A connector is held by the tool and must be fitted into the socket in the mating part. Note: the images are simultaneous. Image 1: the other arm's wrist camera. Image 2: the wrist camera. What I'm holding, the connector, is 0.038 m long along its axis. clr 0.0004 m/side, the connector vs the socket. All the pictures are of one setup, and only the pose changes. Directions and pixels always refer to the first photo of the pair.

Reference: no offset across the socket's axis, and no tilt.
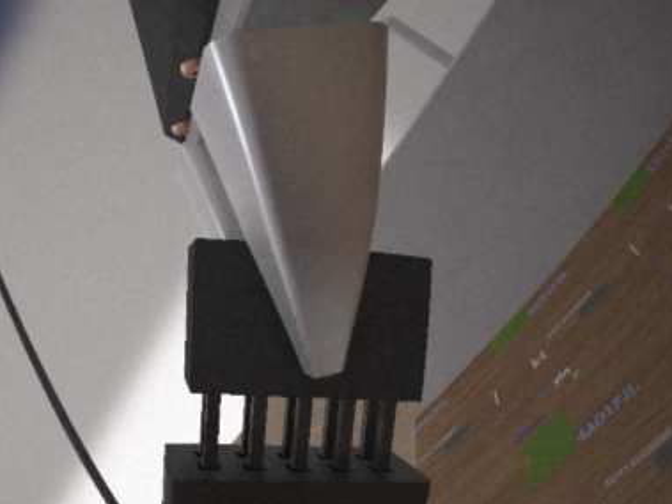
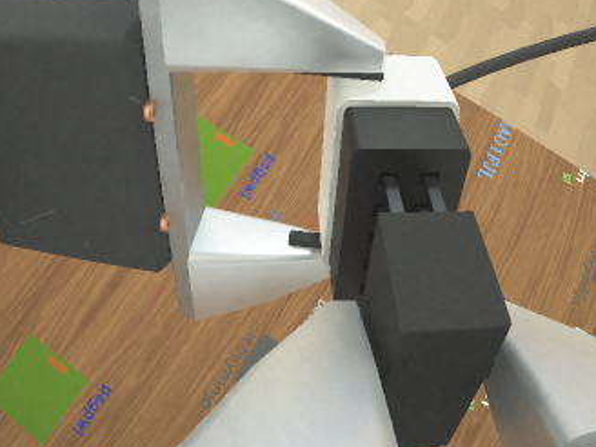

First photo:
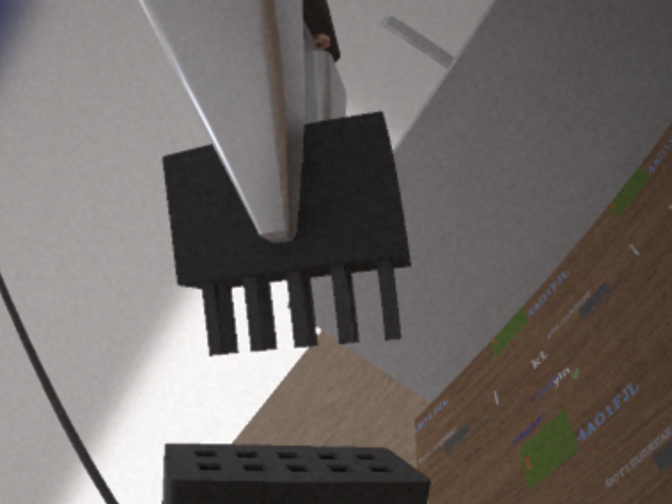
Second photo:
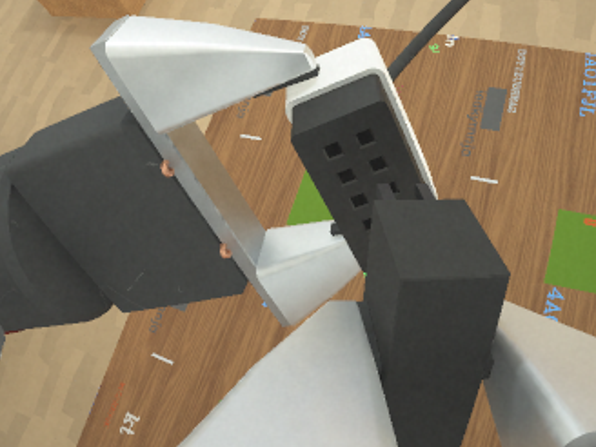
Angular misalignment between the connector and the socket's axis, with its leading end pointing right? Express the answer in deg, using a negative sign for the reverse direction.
9.4
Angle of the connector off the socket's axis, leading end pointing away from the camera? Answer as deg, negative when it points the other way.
-4.4
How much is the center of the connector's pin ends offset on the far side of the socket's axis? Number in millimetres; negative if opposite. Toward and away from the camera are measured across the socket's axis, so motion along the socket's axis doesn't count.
2

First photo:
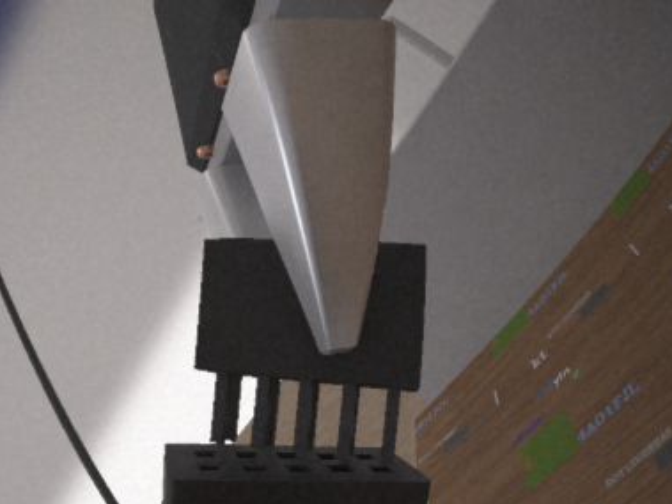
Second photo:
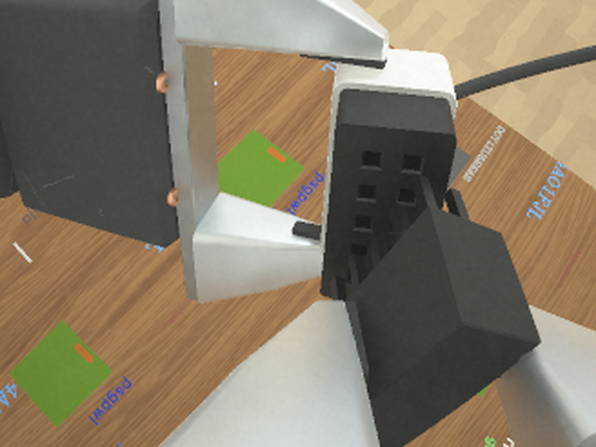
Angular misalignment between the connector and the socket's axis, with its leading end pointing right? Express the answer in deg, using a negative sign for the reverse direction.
-0.8
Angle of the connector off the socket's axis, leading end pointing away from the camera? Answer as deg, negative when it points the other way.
-10.0
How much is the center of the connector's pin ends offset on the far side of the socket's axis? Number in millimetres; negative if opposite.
3

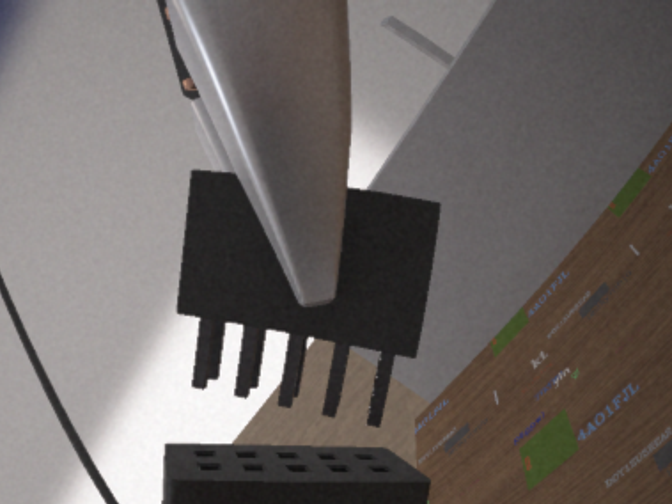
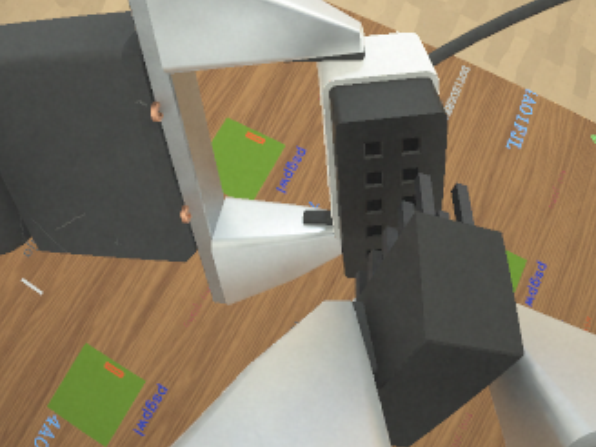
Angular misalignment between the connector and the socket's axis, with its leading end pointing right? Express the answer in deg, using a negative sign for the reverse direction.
-5.4
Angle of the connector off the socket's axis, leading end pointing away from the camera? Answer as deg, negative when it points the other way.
5.3
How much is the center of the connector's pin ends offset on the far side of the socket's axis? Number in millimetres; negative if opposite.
1

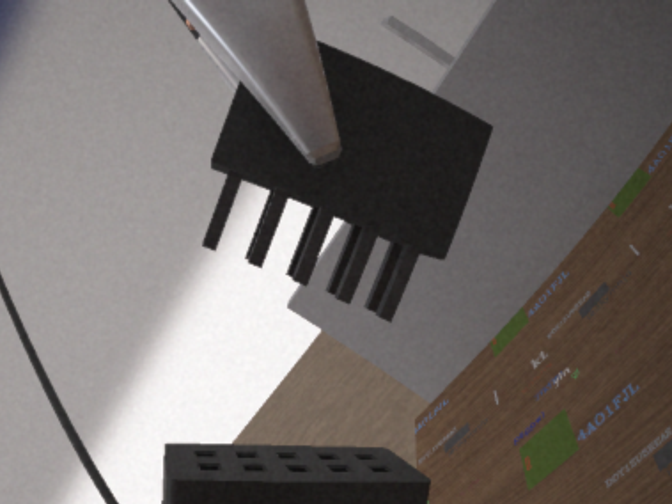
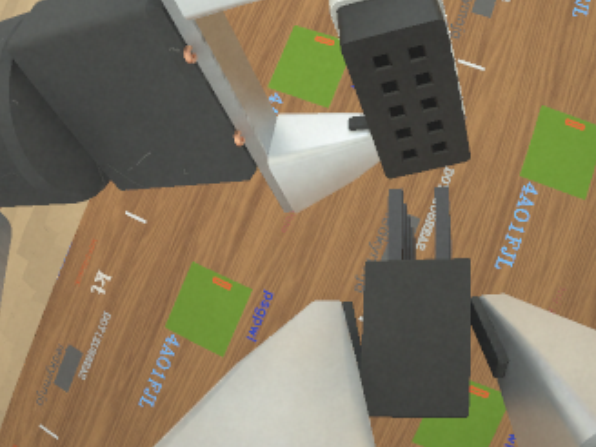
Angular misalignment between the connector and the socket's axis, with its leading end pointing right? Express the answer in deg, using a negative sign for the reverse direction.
-19.2
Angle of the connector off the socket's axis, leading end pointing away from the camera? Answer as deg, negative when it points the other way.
5.2
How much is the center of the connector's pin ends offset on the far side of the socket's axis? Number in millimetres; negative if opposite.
-2
